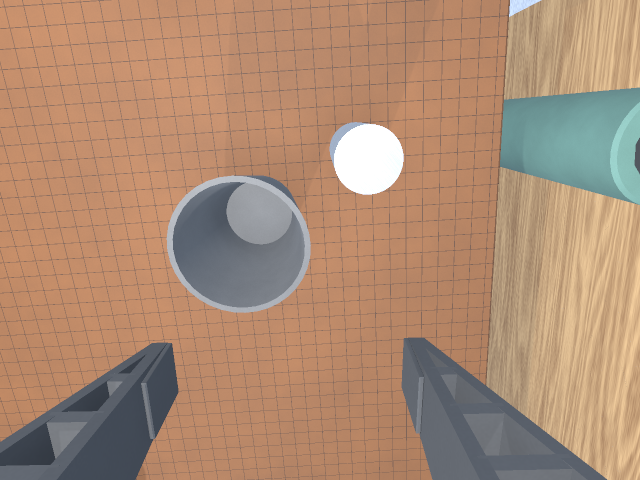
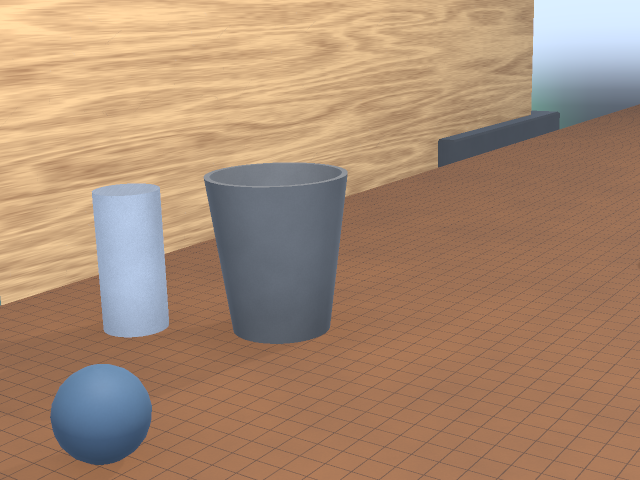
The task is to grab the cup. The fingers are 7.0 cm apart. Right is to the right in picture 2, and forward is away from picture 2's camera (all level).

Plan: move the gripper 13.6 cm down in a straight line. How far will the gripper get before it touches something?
All the way
